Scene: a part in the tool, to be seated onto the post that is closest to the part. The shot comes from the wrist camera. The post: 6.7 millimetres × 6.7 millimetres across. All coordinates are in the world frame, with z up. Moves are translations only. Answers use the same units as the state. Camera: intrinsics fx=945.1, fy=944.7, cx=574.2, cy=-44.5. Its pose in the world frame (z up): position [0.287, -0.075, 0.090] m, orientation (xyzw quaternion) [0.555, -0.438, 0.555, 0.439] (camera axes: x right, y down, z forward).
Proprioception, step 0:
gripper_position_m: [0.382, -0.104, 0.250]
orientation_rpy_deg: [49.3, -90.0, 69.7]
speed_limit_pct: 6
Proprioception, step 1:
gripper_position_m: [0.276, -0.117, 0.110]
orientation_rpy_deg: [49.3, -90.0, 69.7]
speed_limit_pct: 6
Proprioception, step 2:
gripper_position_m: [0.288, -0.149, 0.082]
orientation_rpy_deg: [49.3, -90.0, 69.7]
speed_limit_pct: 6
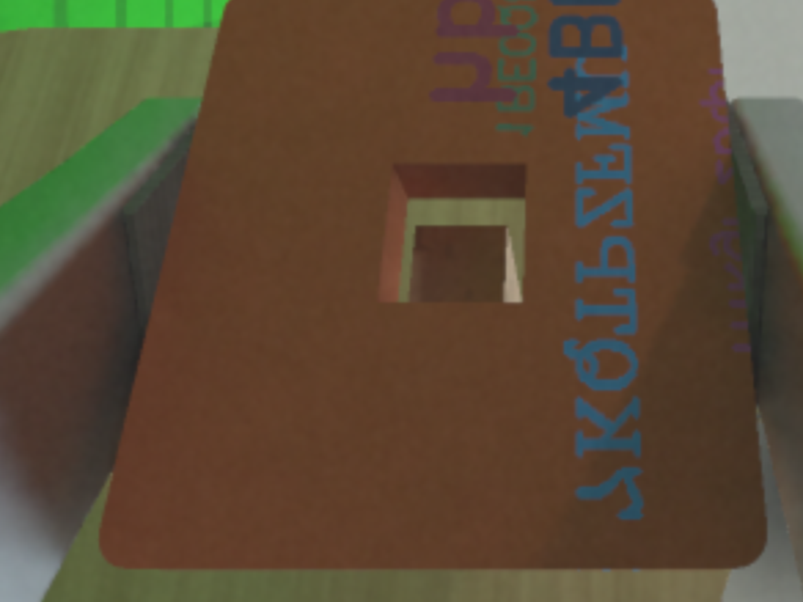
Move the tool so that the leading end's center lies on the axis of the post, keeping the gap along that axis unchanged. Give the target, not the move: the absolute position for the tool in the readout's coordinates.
[0.288, -0.149, 0.081]
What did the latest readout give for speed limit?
6%
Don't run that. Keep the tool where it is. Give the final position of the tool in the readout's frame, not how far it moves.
[0.288, -0.149, 0.082]
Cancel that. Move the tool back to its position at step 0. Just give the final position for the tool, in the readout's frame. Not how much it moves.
[0.382, -0.104, 0.250]
